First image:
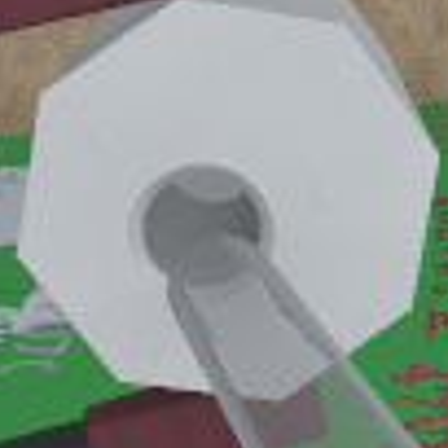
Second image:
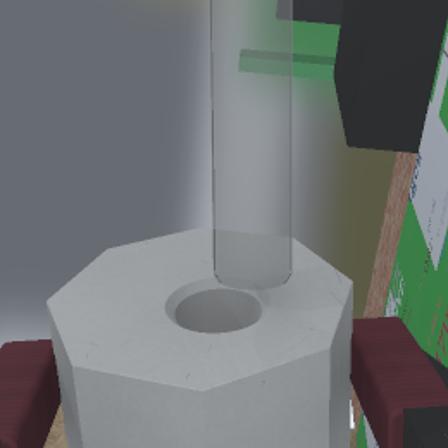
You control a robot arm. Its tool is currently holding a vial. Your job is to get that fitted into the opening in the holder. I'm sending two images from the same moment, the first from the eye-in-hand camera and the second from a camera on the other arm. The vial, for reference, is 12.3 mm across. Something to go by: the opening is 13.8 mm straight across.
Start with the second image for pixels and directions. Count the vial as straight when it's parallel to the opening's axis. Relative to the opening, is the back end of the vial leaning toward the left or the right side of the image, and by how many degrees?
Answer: Toward the right side, 2 degrees
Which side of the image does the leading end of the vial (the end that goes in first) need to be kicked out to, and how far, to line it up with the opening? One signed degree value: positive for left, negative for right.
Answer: -2°
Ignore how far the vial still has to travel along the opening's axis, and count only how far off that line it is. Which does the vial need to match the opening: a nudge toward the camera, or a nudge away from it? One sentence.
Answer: It needs a nudge toward the camera.
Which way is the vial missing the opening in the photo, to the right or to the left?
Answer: It's missing it to the right.
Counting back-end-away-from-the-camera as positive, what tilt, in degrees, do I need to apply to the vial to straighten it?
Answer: -11 degrees
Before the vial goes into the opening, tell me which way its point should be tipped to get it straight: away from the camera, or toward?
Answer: Away
